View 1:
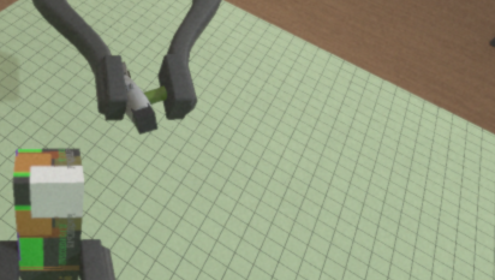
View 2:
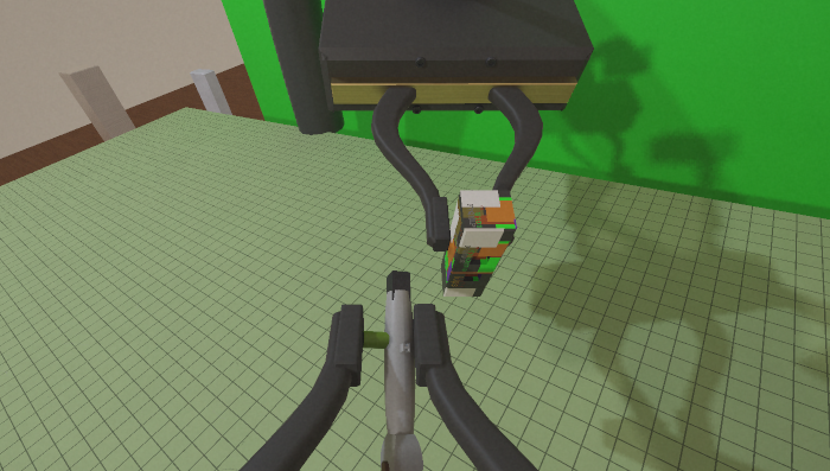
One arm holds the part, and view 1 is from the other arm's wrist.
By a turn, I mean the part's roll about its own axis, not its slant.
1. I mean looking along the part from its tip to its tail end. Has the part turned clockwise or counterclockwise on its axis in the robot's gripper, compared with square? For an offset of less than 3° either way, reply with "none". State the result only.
counterclockwise
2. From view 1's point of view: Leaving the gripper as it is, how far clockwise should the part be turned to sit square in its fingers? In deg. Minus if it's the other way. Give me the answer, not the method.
+17
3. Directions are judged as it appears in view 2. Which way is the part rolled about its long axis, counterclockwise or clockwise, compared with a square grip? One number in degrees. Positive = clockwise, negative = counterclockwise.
+17
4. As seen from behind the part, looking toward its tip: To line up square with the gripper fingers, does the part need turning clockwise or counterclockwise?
counterclockwise
